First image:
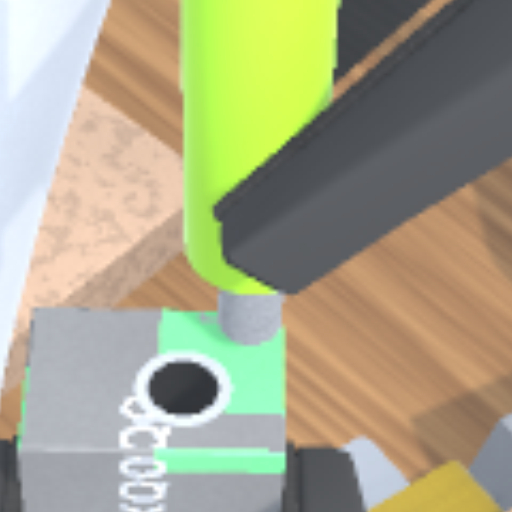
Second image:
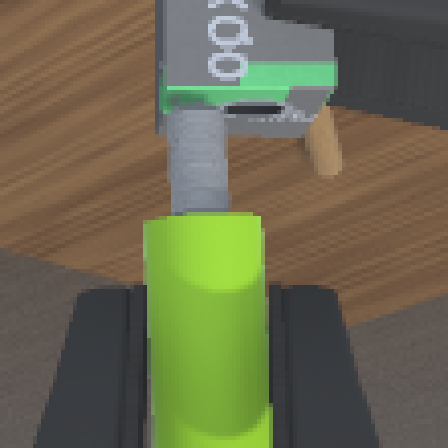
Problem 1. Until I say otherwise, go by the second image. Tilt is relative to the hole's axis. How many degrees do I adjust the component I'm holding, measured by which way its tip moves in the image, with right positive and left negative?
3°
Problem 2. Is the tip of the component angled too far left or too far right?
Too far left
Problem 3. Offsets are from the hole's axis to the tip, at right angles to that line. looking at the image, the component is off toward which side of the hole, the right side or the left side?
the left side
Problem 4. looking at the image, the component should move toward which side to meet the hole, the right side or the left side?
the right side
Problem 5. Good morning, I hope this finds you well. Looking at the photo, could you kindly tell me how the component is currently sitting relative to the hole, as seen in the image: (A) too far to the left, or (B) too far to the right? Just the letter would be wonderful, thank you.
A
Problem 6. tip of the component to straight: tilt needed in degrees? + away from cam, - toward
+2°
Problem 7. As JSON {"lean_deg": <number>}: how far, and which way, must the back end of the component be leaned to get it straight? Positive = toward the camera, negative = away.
{"lean_deg": 2}
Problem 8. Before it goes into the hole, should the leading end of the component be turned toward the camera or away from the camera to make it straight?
away
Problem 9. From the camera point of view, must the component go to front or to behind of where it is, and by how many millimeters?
To behind, 6 mm
